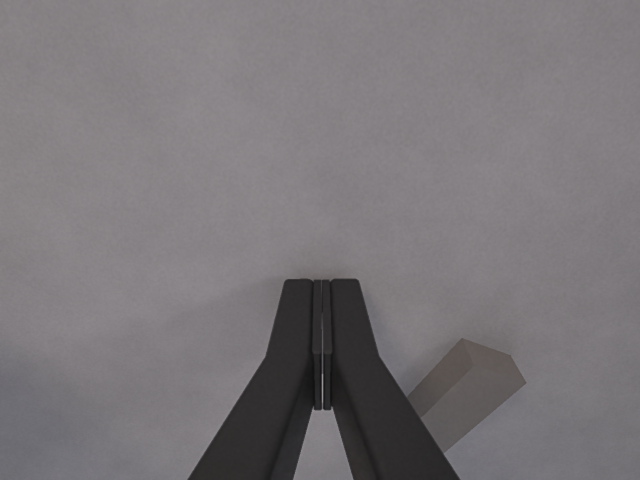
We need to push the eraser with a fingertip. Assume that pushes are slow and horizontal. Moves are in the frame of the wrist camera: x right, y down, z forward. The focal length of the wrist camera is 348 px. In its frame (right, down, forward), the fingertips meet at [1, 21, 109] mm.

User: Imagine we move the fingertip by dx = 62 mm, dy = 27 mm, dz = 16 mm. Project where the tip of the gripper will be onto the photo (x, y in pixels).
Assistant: [495, 372]

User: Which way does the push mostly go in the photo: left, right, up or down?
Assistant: right

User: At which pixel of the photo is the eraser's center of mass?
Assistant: [447, 403]

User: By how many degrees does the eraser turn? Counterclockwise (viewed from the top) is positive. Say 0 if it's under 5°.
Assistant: -48

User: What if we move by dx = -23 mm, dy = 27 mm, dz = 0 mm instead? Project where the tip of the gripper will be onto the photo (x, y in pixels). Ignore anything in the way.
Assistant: [248, 393]
